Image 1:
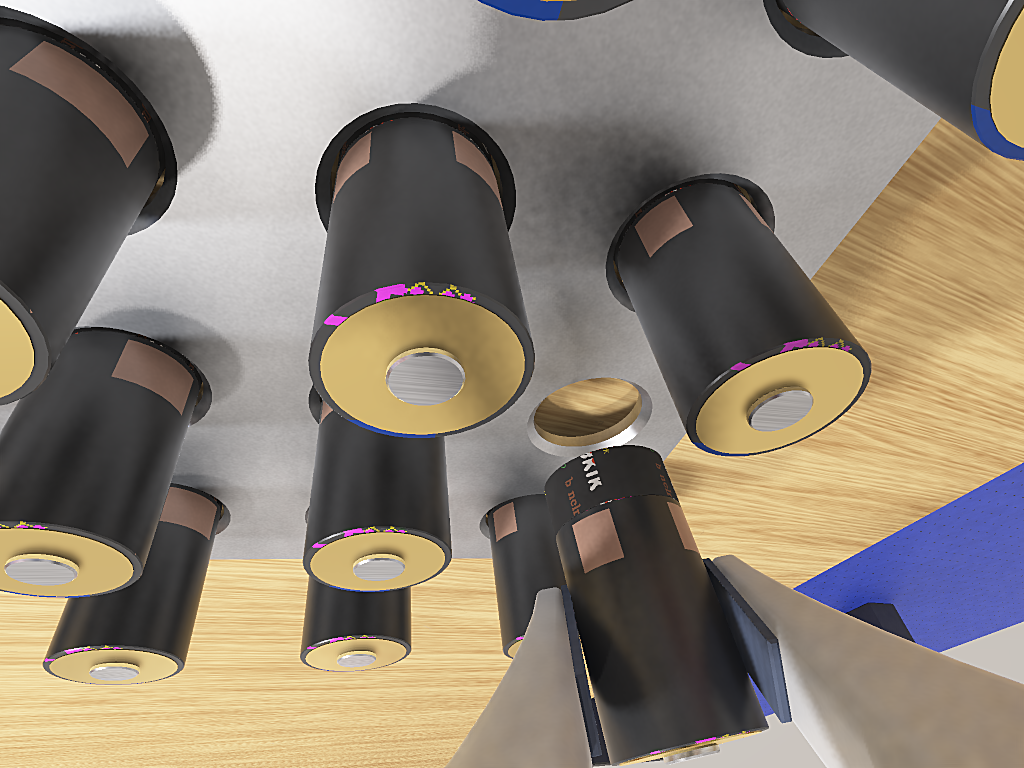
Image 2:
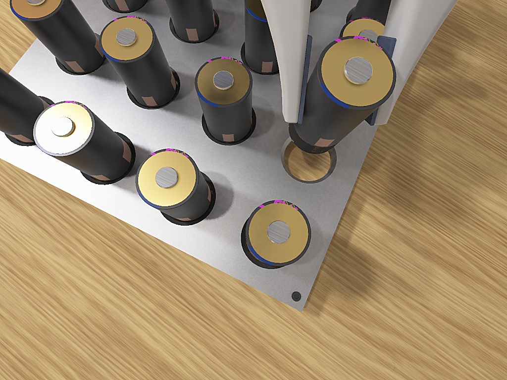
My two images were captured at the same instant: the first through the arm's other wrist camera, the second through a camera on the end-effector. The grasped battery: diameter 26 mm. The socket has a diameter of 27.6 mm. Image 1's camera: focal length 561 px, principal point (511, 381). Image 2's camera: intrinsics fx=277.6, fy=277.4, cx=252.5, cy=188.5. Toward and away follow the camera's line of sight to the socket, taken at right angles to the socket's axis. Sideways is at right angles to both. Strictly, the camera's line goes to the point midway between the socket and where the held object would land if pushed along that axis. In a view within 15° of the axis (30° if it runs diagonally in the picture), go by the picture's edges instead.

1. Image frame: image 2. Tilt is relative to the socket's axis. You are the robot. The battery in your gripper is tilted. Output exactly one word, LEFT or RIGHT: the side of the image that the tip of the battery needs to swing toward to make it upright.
RIGHT

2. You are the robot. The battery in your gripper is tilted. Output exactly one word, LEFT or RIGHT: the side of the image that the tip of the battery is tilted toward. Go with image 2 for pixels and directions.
LEFT

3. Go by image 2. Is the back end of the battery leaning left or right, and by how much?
Right, 4.3°

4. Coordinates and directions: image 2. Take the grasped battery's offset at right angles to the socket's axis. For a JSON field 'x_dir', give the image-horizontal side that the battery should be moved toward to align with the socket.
right

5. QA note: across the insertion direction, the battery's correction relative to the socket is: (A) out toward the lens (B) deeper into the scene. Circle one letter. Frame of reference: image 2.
A

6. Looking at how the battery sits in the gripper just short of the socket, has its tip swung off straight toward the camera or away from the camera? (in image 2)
Its tip has swung 2.8° away from the camera.

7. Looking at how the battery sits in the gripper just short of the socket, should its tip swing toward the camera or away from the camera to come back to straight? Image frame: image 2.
Its tip should swing 2.8° toward the camera.

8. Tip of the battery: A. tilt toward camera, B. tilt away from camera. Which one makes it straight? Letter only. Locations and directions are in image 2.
A
